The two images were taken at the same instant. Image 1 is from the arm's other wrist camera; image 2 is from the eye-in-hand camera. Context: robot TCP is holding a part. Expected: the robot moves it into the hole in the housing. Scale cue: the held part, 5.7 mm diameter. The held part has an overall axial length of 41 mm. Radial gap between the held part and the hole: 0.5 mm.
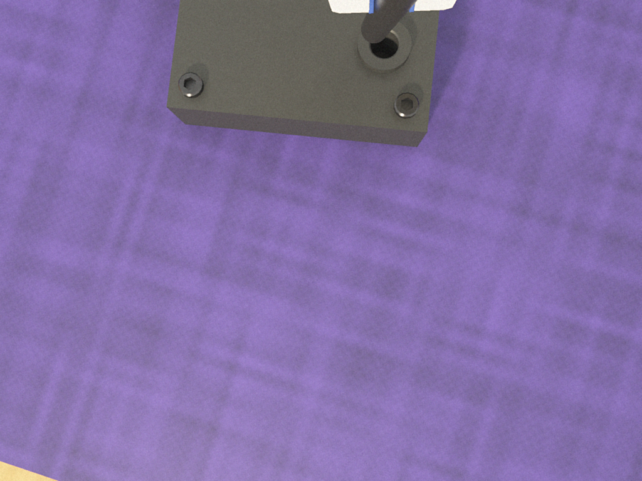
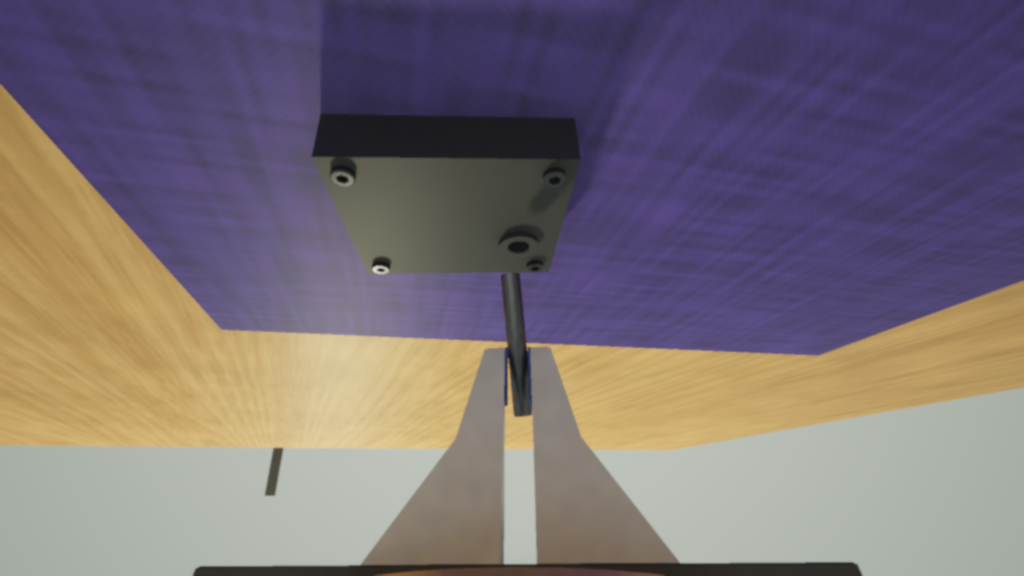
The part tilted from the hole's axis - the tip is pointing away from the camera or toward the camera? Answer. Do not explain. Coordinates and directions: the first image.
away
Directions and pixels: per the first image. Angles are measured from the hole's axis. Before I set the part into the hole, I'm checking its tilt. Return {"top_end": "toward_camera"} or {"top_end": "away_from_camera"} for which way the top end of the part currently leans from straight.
{"top_end": "toward_camera"}
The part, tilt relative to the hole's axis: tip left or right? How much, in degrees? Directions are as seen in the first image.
left, 5°
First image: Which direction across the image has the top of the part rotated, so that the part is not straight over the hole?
Right
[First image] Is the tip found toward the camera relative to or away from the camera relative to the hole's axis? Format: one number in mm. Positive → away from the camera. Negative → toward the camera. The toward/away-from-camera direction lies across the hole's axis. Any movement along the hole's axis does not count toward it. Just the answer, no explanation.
-1.4
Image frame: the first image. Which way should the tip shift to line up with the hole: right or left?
right
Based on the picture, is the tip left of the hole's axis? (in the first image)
yes
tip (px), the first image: (374, 28)
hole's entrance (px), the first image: (384, 43)
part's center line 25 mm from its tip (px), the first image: (392, 1)
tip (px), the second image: (510, 274)
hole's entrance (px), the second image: (518, 247)
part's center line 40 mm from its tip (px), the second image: (523, 411)
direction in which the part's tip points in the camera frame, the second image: [-0.09, -0.99, 0.14]
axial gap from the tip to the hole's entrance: 8.6 mm
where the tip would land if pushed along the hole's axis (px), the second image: (509, 249)
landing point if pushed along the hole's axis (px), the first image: (371, 47)
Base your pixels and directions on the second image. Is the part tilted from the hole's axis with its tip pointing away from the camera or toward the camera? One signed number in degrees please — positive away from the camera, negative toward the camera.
-19
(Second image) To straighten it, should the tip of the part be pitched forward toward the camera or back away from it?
The tip should be pitched back away from the camera.
